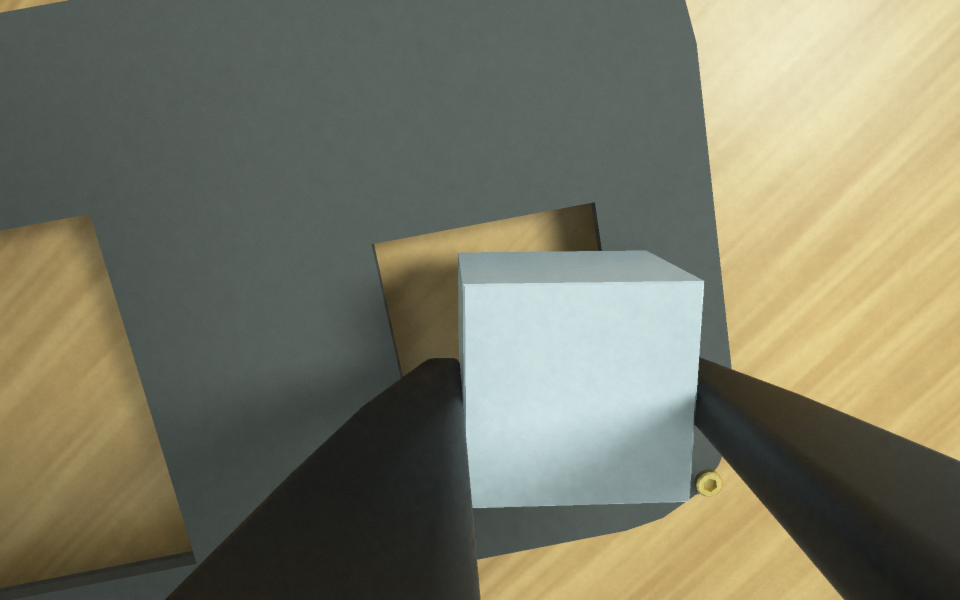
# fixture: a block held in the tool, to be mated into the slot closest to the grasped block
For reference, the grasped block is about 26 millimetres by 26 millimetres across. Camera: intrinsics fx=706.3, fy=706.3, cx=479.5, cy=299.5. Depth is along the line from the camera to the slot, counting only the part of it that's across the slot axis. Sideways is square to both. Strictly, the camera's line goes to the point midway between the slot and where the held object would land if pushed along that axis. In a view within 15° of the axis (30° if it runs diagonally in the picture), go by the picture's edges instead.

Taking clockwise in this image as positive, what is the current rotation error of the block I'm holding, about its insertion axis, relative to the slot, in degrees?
+10°
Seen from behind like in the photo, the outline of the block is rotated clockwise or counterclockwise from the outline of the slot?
clockwise
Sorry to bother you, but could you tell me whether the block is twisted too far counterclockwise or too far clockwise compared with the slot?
Clockwise
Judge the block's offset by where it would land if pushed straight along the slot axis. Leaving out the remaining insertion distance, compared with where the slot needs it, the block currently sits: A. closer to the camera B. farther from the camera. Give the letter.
B
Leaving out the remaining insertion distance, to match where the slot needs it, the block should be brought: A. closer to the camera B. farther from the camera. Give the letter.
A
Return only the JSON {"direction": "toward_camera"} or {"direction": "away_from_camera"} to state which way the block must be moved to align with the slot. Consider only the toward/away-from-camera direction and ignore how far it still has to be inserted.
{"direction": "toward_camera"}
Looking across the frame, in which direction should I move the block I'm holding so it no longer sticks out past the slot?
To the left.
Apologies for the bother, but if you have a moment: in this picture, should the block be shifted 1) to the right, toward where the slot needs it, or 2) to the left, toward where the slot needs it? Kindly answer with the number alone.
2
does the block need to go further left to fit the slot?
yes
